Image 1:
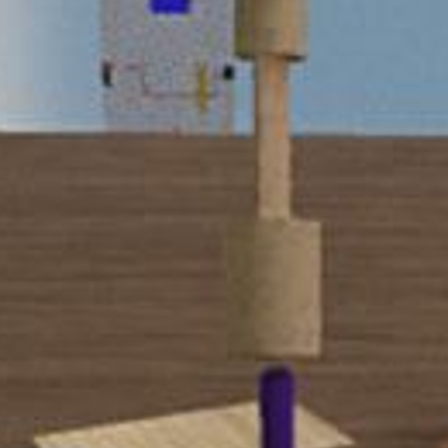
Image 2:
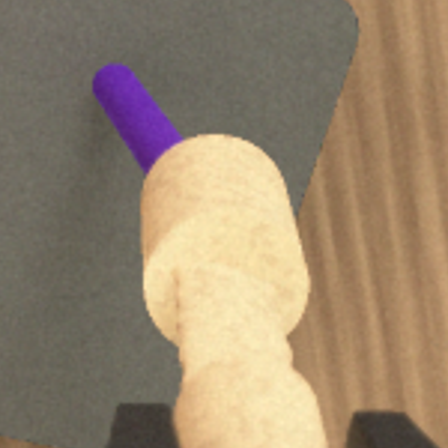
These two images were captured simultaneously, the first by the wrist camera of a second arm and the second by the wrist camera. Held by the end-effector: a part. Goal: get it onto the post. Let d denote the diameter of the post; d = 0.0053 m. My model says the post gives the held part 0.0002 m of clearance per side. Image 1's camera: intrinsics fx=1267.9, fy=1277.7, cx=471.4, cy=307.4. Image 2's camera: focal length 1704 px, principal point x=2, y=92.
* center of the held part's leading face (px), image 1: x=273, y=354
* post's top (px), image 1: x=276, y=370
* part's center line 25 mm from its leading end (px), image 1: x=272, y=182
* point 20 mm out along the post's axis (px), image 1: x=275, y=236
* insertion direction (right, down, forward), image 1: [-0.03, 0.97, 0.24]
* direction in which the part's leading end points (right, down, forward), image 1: [0.00, 1.00, 0.06]
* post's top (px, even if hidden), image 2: x=188, y=191
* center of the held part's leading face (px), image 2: x=213, y=202
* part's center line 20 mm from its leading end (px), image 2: x=226, y=288
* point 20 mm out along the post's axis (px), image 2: x=241, y=267
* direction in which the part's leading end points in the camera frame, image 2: [0.06, -0.31, 0.95]
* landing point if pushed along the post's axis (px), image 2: x=206, y=192
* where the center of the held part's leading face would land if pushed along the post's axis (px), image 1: x=273, y=373
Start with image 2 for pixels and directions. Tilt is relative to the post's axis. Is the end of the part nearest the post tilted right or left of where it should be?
right
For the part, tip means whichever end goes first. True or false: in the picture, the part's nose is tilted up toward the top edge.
True
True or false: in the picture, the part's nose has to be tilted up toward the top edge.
False
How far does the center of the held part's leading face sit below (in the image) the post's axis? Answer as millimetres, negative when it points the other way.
0.2
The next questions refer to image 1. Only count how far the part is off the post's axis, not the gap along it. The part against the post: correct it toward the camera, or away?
away
